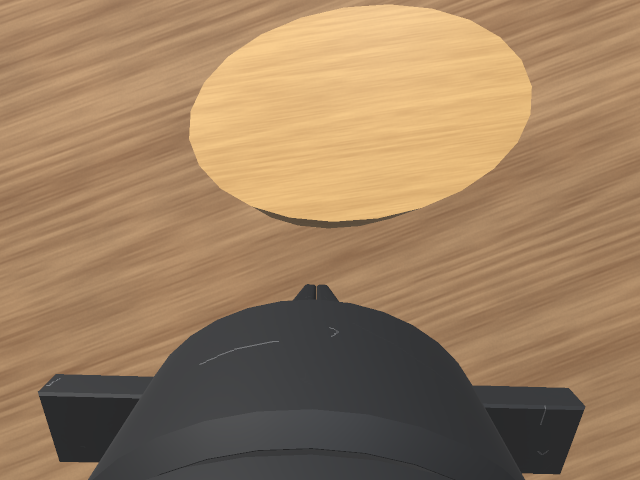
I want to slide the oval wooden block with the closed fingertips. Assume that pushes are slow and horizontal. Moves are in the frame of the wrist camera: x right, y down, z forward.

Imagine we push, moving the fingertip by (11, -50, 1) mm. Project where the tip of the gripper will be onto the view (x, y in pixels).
(346, 161)

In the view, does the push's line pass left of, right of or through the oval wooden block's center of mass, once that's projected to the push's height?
Through it

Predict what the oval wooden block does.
It slides along with almost no turn.

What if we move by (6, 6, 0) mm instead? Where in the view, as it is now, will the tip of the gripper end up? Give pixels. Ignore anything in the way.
(330, 306)

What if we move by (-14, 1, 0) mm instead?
(278, 294)

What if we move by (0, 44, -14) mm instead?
(315, 428)
